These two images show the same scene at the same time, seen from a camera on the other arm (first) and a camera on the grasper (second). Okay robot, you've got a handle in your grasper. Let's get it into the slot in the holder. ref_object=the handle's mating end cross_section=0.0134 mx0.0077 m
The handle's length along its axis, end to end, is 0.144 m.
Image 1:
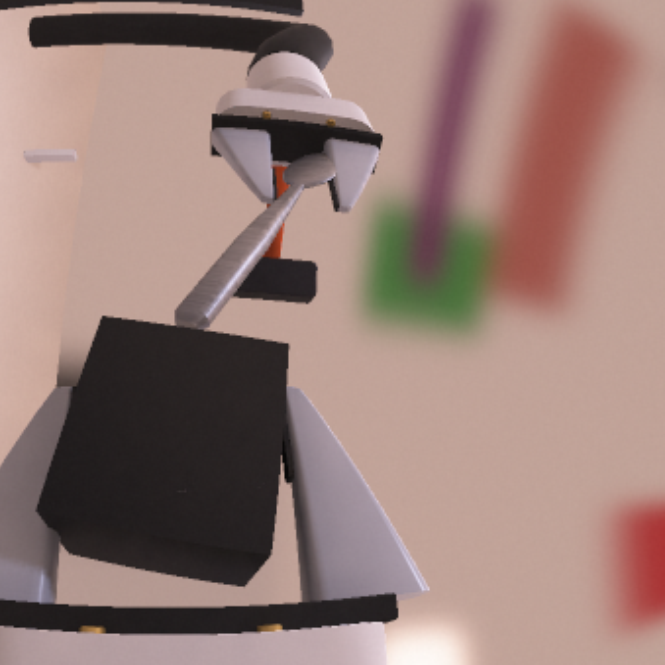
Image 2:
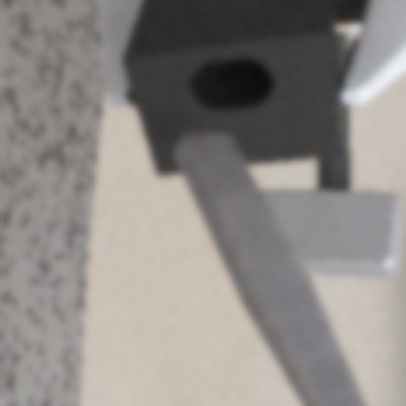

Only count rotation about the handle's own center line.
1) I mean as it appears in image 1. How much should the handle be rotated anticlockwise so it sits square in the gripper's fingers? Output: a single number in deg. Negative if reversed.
-16

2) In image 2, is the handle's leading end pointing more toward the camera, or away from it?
away

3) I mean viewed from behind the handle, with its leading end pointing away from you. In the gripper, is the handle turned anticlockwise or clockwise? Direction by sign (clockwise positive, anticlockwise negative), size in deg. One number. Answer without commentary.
16
